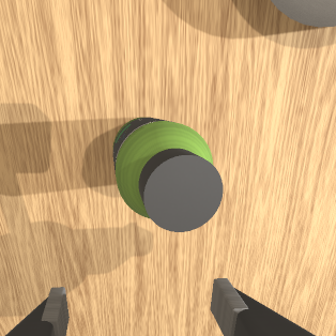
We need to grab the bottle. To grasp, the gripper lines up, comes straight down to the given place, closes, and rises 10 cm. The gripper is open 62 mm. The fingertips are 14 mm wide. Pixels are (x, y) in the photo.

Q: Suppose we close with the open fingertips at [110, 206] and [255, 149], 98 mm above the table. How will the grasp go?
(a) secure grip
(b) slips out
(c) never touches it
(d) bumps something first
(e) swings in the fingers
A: a
